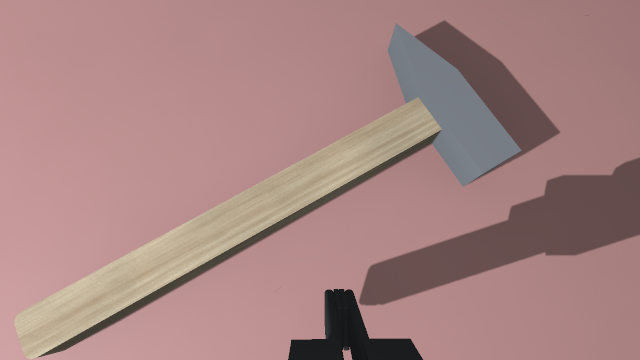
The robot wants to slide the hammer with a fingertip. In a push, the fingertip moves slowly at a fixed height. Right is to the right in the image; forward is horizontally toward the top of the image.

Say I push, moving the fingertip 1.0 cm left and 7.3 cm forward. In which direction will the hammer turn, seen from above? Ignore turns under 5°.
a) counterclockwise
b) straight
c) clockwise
c

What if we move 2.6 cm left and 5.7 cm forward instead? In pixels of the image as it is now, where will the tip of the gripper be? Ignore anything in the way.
(285, 185)

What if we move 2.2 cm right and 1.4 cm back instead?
(387, 339)

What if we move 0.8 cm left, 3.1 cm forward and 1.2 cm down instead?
(320, 241)

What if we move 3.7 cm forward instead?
(337, 225)
